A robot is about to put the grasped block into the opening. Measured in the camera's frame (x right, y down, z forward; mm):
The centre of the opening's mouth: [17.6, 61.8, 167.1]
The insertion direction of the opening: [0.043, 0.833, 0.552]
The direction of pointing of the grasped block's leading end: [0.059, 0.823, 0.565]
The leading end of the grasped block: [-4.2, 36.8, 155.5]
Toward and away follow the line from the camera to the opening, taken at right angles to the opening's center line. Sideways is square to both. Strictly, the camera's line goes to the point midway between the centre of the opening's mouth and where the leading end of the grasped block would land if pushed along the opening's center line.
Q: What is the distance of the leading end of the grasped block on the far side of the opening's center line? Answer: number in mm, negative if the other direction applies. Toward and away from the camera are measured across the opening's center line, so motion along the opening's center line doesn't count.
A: 4
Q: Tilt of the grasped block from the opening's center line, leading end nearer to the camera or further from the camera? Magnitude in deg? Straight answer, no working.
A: 1° further
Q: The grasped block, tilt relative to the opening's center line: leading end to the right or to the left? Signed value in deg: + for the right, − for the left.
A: 1
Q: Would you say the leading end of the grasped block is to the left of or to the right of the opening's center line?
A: left
